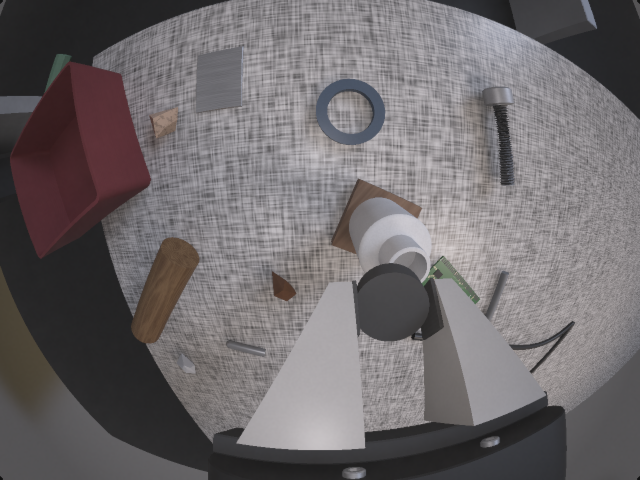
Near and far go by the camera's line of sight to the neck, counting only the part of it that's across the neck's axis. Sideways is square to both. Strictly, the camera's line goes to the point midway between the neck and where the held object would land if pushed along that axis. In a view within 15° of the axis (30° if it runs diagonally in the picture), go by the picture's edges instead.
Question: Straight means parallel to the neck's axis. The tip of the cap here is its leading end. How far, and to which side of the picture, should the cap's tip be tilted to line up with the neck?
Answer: 3° to the left

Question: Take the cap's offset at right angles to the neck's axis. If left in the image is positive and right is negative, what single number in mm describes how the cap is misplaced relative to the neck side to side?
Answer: +11.9 mm

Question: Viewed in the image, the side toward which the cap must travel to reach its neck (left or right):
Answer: Right

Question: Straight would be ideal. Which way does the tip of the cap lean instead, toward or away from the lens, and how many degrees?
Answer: Away from the lens, 14°

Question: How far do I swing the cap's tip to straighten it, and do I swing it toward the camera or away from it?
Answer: 14°, toward the camera
